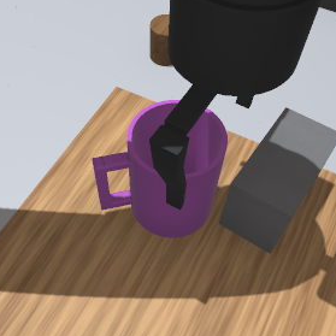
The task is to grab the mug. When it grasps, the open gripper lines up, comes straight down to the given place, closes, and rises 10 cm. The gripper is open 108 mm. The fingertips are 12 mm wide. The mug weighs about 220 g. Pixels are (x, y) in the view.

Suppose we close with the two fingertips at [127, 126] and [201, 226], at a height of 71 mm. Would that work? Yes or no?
Yes
